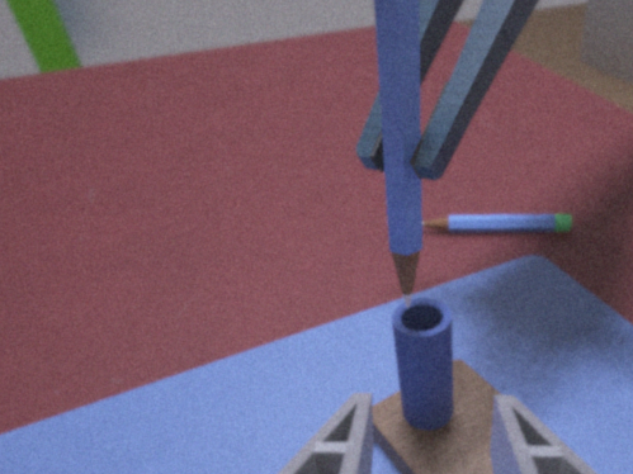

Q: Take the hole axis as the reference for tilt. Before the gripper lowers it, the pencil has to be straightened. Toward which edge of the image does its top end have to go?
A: Left
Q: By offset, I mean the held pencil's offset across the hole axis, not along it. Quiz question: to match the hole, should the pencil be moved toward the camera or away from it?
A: Away from it
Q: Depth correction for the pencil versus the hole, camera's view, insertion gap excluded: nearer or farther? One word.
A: farther
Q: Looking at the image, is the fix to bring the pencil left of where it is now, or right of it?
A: The fix is to bring it right.
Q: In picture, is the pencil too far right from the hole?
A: No
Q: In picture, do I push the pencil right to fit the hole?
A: Yes
